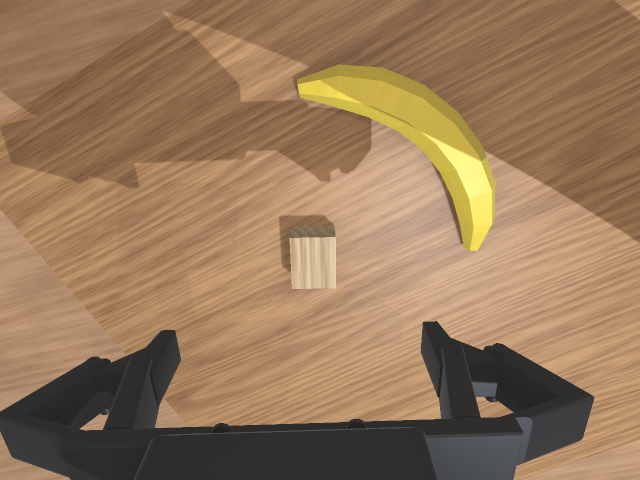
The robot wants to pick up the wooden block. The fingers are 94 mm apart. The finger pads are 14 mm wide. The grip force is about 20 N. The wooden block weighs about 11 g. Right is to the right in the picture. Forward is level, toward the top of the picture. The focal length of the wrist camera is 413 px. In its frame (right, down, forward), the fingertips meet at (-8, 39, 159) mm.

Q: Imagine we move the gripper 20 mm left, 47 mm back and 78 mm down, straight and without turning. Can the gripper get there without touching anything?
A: Yes
